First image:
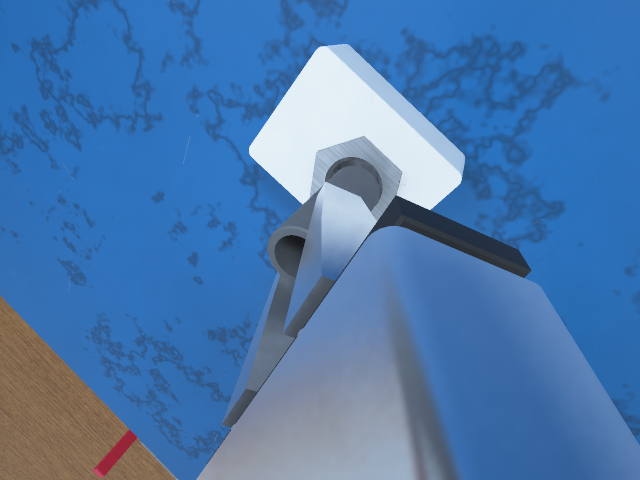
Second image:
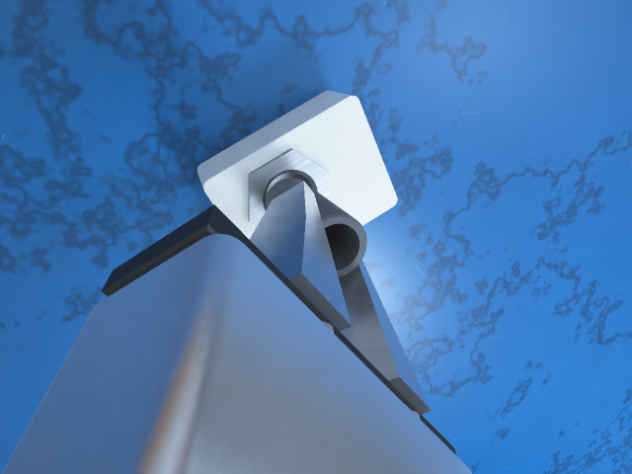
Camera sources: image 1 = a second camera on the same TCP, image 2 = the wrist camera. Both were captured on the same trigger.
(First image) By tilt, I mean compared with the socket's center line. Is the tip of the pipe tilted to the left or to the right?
The tip is tilted to the right.
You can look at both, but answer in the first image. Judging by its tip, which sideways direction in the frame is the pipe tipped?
Right
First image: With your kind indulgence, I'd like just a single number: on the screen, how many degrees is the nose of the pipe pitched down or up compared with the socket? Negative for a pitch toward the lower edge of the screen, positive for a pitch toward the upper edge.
+3°
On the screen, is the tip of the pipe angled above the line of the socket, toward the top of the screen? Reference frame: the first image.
Yes
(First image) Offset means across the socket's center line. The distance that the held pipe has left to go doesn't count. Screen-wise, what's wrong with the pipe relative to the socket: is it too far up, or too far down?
It's too far down on the screen.
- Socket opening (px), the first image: (352, 186)
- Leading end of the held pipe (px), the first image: (354, 190)
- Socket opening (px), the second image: (290, 197)
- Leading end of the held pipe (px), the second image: (289, 202)
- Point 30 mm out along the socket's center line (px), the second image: (316, 224)
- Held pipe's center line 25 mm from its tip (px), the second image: (308, 220)
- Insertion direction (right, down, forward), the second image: [-0.32, -0.39, 0.86]
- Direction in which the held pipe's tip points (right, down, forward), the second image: [-0.29, -0.33, 0.90]
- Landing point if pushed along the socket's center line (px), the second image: (288, 200)
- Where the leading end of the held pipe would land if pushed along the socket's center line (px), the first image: (356, 188)
